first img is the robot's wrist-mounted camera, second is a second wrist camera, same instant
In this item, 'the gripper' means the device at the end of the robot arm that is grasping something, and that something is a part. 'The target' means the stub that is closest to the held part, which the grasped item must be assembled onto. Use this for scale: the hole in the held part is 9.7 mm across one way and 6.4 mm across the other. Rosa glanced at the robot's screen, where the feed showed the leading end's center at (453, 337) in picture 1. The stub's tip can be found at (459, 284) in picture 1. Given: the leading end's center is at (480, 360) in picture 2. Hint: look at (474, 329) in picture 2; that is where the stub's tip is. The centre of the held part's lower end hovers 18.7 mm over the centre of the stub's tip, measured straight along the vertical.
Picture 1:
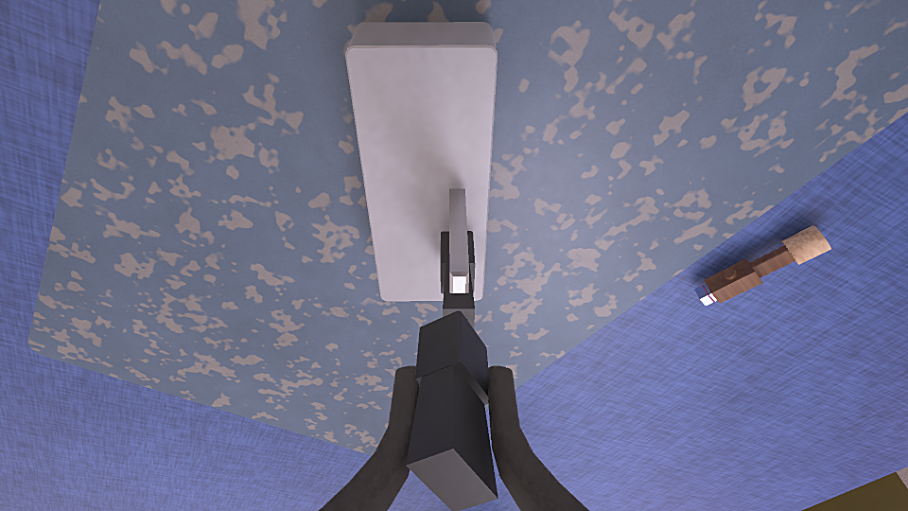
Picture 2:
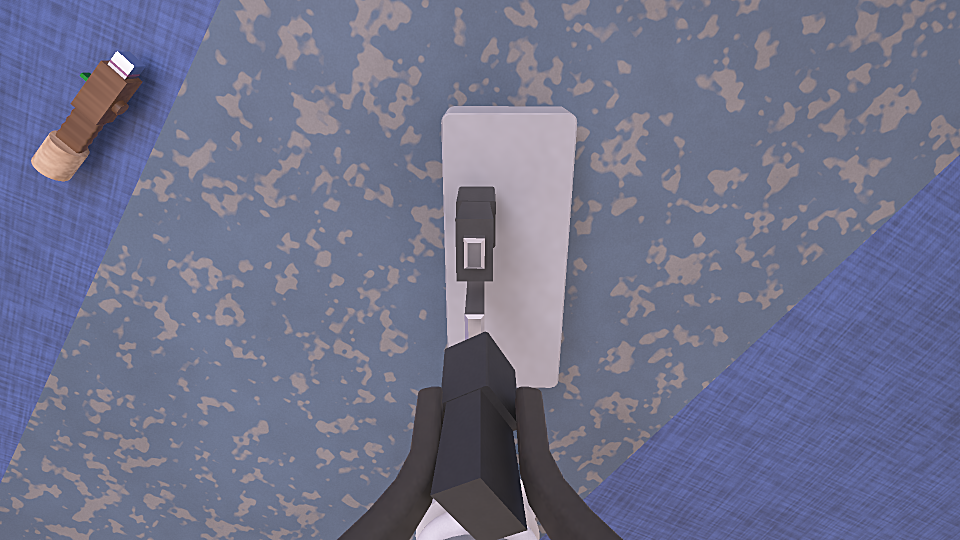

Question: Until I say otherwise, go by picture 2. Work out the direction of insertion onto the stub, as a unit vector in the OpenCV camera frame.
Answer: [0.01, -0.40, 0.92]

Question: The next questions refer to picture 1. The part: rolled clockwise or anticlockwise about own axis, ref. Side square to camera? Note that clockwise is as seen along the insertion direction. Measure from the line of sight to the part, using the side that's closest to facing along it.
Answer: Anticlockwise

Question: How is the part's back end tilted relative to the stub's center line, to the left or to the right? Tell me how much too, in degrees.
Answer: 0°

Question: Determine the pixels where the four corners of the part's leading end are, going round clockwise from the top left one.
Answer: (418, 327), (459, 308), (487, 348), (447, 364)

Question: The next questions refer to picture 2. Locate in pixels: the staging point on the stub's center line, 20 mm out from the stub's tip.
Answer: (473, 368)

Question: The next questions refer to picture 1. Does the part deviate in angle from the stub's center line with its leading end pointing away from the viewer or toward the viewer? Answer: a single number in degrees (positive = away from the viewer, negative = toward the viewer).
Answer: 9

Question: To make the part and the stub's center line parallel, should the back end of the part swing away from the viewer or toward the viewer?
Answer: Away

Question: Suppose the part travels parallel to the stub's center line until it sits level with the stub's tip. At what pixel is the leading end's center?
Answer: (453, 288)

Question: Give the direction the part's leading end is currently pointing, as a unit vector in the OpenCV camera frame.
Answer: [0.00, -0.54, 0.84]

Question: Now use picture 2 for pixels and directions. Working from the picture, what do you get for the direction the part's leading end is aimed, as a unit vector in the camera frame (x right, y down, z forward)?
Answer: [0.00, -0.54, 0.84]

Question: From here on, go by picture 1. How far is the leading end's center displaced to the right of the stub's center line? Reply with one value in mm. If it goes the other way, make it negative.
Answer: -2

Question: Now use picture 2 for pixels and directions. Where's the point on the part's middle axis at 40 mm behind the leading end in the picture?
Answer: (480, 502)

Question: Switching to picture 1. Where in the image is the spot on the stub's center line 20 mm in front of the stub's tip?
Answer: (460, 337)

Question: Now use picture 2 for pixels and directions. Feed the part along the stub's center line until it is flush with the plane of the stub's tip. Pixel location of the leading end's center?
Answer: (480, 324)

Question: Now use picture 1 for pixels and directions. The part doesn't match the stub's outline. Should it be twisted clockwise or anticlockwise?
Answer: clockwise

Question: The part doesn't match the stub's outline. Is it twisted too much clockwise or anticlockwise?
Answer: anticlockwise

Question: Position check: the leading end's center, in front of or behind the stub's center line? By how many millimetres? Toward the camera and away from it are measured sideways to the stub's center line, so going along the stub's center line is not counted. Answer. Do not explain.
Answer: Behind, 2 mm

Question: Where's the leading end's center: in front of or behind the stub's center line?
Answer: Behind

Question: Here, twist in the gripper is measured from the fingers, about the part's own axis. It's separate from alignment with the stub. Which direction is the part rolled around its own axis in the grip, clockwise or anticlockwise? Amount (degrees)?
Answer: Anticlockwise, 29°

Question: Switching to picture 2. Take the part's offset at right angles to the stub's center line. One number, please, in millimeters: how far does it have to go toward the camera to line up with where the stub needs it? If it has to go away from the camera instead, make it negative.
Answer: -2 mm

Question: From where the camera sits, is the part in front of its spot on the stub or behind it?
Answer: in front

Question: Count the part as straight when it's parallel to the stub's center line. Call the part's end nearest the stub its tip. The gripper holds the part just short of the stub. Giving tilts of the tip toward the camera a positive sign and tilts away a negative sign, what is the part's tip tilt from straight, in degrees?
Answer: +9°
